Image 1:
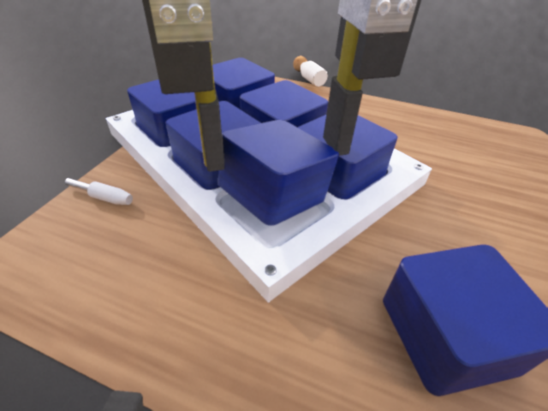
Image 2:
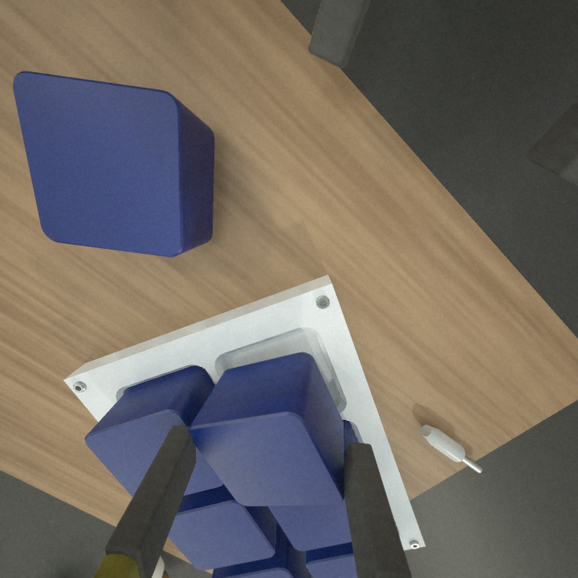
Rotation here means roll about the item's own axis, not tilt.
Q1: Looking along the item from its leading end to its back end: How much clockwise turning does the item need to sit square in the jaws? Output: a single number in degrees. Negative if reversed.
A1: -29.0
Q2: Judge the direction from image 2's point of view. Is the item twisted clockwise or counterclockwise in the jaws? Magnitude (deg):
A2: 29.0° counterclockwise
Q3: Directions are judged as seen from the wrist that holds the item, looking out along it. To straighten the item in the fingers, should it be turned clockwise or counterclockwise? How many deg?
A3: 29.0° clockwise
